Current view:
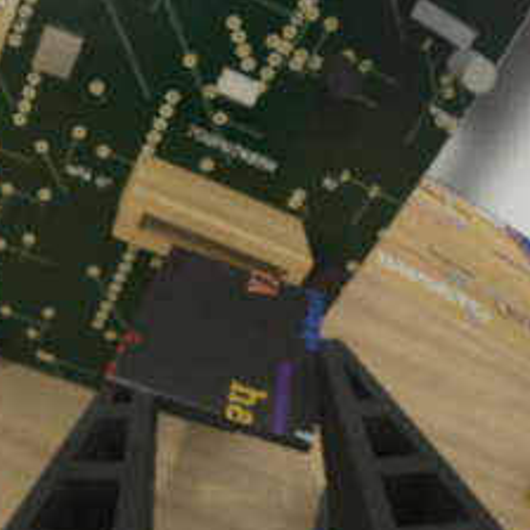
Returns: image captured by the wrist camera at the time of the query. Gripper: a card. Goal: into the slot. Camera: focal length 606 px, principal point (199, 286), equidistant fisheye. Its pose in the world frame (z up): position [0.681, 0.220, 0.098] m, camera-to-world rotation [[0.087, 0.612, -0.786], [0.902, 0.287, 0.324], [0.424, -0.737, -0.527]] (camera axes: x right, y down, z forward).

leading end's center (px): (245, 273)
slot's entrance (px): (215, 250)
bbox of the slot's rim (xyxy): [135, 211, 290, 286]
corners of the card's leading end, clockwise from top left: (172, 242), (322, 293), (317, 304), (169, 254)
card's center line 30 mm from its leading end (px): (212, 405)
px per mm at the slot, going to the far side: 5.5
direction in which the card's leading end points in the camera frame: [0.19, -0.50, 0.84]
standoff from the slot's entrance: 3.3 mm
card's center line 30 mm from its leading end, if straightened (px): (261, 423)
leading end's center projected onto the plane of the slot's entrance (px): (244, 261)
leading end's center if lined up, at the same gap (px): (215, 262)

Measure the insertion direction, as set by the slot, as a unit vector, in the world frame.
[-1.00, 0.10, 0.00]

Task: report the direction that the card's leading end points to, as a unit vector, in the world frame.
[-0.95, 0.30, 0.01]

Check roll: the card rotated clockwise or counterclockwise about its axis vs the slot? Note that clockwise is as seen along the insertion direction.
counterclockwise

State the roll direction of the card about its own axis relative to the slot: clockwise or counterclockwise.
counterclockwise

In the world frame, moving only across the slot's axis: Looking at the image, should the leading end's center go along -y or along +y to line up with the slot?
-y

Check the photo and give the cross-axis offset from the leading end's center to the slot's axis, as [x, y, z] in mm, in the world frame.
[-0.5, -5.0, -0.1]

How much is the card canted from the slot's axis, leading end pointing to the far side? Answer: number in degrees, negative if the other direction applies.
6

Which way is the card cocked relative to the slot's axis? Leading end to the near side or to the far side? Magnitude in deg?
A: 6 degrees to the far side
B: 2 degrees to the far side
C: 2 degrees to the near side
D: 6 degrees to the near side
A

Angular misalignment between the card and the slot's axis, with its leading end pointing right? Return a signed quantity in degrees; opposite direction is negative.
10

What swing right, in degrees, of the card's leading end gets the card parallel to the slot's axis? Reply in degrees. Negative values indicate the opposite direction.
-10

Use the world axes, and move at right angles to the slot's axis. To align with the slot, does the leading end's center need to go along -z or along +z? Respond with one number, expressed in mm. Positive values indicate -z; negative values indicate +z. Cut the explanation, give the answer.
0.1

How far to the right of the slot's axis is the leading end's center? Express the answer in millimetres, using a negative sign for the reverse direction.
4.4

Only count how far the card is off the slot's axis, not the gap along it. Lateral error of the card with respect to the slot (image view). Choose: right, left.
Right

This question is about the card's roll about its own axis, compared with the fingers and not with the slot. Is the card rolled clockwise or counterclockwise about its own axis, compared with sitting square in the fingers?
clockwise

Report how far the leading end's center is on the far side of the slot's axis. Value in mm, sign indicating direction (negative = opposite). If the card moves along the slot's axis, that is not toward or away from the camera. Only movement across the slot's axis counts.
2.5

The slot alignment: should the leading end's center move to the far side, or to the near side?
near side
